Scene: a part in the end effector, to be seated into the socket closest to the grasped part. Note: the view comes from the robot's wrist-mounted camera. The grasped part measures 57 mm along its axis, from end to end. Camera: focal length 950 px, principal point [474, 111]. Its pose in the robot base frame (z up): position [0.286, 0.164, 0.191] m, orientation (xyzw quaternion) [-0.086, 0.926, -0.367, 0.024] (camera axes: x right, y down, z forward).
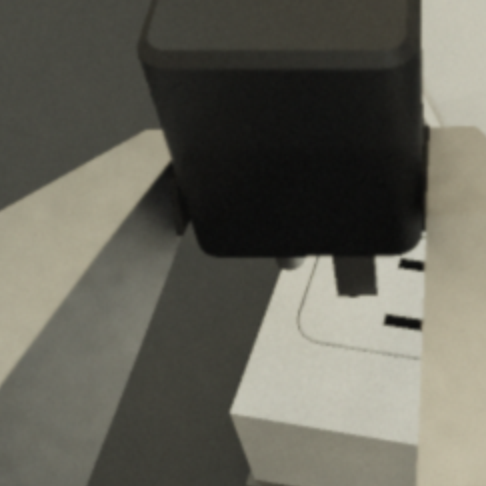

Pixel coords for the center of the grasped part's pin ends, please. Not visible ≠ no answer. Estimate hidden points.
[328, 259]
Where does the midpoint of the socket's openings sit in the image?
[384, 289]
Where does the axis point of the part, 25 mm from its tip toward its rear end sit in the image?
[312, 157]
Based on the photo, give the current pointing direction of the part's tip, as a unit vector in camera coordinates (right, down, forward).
[-0.03, 0.69, 0.73]
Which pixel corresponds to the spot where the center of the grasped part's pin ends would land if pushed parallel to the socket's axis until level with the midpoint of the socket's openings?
[342, 348]
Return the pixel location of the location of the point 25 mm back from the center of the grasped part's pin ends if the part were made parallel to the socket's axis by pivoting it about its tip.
[311, 158]
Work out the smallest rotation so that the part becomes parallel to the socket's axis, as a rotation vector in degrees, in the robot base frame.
[0, 0, 0]
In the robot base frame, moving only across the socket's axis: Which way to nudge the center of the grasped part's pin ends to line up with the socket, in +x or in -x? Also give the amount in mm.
4.3 mm -x
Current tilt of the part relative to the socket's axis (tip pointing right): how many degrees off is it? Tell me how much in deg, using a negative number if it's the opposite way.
-1
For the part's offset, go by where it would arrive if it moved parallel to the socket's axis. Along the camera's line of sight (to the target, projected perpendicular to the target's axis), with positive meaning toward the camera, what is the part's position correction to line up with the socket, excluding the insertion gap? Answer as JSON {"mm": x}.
{"mm": -11.1}
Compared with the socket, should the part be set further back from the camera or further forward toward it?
Further back
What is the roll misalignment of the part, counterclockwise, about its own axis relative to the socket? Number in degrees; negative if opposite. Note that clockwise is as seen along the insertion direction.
11
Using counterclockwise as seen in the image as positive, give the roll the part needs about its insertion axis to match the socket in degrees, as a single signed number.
-11
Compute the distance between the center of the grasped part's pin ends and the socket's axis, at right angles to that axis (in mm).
14.3
